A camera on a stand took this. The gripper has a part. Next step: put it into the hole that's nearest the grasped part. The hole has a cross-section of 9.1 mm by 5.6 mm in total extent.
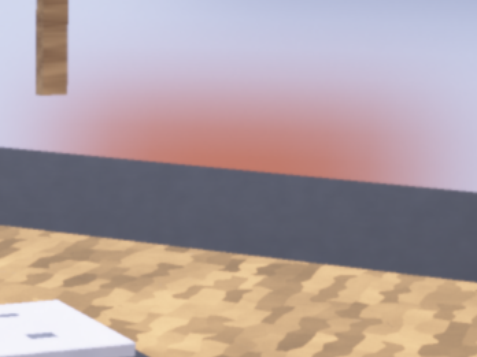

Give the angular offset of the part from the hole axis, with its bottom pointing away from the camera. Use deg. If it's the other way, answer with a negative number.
-4
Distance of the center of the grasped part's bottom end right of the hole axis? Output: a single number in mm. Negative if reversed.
0.2
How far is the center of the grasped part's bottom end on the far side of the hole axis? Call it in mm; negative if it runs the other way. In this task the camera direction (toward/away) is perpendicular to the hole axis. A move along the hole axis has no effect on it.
-0.1
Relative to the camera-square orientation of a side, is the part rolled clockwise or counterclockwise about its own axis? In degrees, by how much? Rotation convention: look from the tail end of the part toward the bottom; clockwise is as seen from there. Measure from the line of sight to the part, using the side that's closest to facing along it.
Counterclockwise, 32°
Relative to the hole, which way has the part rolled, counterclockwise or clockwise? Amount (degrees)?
Counterclockwise, 6°
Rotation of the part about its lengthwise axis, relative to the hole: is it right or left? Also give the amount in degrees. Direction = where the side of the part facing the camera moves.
Right, 6°
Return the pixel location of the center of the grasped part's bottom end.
[51, 94]
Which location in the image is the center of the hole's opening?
[41, 335]
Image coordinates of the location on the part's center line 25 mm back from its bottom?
[52, 6]
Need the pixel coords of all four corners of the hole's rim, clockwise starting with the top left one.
[23, 334], [50, 331], [59, 336], [31, 339]
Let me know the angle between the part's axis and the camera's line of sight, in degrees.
87°
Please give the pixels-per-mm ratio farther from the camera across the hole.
0.9
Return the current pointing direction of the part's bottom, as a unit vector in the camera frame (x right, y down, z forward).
[0.02, 0.98, 0.19]
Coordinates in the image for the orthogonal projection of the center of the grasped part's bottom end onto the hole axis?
[50, 94]
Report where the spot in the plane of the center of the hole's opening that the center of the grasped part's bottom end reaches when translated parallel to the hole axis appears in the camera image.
[41, 335]
